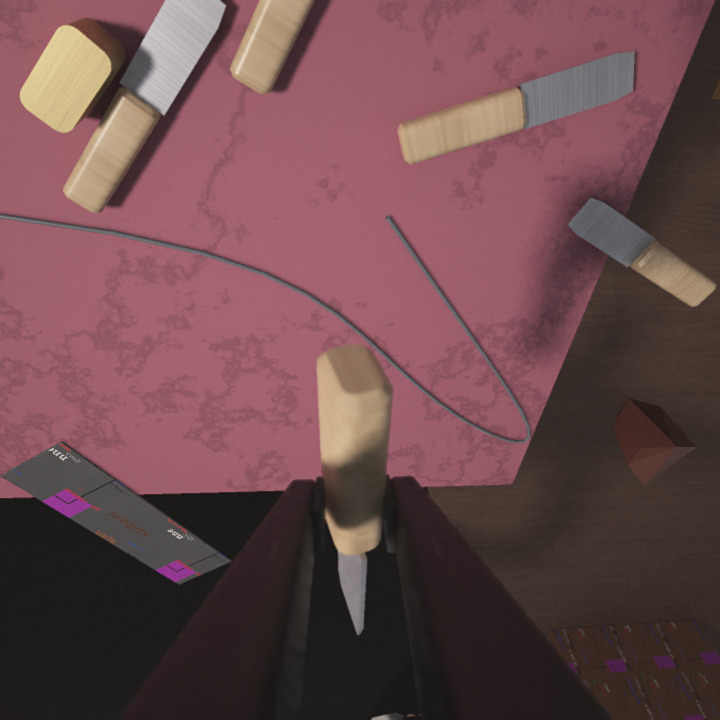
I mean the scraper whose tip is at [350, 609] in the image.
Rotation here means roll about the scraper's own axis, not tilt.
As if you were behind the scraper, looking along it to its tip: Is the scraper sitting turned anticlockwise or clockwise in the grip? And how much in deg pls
18 deg anticlockwise
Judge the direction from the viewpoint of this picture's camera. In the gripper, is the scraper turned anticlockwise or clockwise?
anticlockwise
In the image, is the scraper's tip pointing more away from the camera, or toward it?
away
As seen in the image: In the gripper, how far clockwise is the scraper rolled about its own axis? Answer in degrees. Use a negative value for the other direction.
-18
